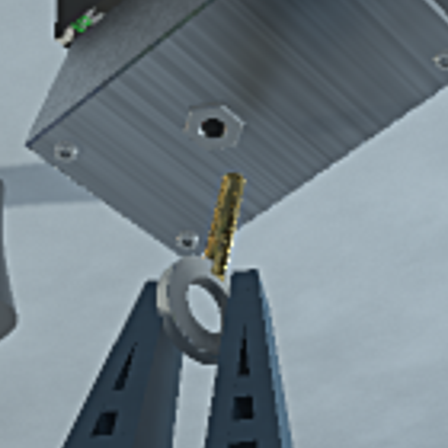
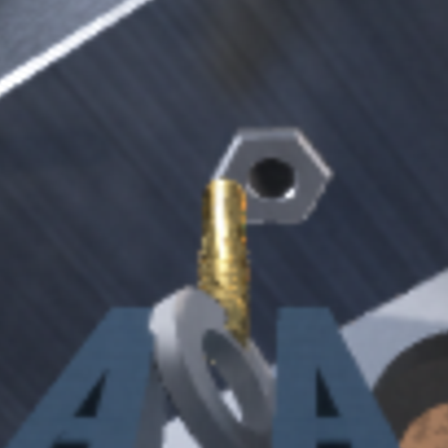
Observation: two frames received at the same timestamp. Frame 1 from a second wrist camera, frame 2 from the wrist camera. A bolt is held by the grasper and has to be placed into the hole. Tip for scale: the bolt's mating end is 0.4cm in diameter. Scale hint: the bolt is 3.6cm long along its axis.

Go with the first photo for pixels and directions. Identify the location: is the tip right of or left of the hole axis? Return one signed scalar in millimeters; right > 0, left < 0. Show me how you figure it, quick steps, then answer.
Tip at (233, 180), hole at (213, 129)
Gap along the axis ≈ 9.8 mm
Pushed straight in, it lands at (239, 144)
Its miss has a component of 28.9 px right
Scale that way ≈ 5.62 px/mm
Offset = 28.9 / 5.62 = 5.1 mm
Final answer: +5.1
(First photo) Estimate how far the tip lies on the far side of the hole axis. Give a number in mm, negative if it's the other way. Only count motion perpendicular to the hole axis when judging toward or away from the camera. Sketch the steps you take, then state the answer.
The first photo: tip at (233, 180), hole at (213, 129)
The second photo: tip at (224, 196), hole at (271, 180)
Let g be the gap along the axis, d the offset away from the first photo's camera, and s the offset to the right in the first photo
s ≈ 5.1 mm
In the first photo it looks 8.1 mm out along the axis: 0.63 g + 0.78 d - 0.02 s = 8.1
In the second photo it looks 1.6 mm out along the axis: 0.51 g - 0.82 d - 0.25 s = 1.6
Solving: g = 9.8 mm, d = 2.6 mm
Final answer: +2.6
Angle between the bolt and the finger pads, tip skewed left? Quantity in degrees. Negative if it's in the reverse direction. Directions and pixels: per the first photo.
-2
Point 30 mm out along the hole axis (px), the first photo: (187, 251)
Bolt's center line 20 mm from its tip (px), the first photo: (214, 267)
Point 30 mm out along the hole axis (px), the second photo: (264, 370)
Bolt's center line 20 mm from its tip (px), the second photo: (223, 327)
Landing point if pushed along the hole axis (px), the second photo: (228, 141)
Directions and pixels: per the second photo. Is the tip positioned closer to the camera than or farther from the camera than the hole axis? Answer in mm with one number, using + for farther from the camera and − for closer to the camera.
-3.9
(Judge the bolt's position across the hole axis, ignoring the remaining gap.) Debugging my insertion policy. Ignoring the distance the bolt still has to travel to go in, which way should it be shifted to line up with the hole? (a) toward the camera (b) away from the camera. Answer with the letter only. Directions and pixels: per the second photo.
b
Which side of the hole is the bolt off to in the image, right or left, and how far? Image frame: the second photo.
Left, 4.3 mm
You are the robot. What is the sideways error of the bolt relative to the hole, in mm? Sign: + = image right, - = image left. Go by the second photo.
-4.3 mm
